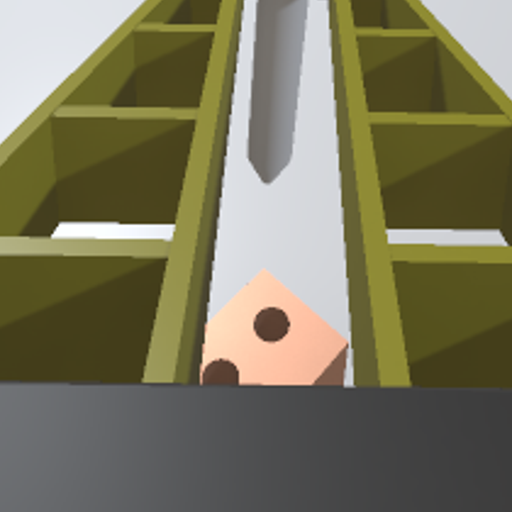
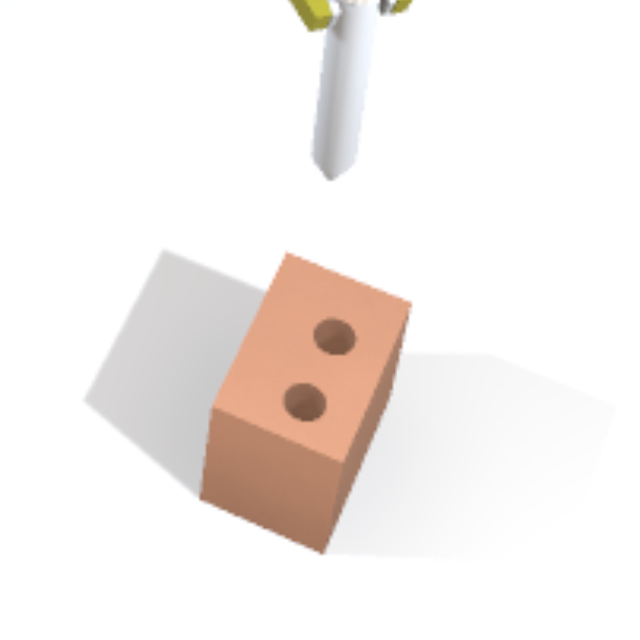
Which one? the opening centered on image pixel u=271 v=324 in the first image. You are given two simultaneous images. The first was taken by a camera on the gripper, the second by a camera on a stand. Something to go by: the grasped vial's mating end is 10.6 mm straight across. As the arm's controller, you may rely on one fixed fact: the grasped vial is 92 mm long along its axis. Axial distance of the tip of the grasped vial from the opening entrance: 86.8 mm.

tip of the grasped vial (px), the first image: [267, 179]
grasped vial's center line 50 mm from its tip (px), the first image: [280, 24]
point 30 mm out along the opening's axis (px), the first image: [271, 272]
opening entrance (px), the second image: [305, 402]
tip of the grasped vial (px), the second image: [331, 176]
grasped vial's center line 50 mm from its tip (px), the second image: [347, 53]
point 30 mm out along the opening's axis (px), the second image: [316, 339]
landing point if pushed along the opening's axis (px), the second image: [296, 371]
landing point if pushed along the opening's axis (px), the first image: [267, 353]
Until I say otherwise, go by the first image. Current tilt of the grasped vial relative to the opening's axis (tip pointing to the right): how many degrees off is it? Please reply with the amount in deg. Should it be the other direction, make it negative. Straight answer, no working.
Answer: -3
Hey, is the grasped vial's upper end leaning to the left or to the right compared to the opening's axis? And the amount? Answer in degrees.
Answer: right, 3 degrees
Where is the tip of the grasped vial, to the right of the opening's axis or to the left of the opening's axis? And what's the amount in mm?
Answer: left, 1 mm
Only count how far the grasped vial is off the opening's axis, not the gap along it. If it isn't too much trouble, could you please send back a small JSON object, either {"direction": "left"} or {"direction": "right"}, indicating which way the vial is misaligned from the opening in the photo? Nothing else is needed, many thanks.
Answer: {"direction": "left"}
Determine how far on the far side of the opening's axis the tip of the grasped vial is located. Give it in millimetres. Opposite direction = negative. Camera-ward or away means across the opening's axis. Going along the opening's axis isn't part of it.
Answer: -9
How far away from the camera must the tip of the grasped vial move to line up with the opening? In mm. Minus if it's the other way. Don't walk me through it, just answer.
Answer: 9
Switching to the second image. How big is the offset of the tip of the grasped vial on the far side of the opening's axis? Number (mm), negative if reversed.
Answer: 8
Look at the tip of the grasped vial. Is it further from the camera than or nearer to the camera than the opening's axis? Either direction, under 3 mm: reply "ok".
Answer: further
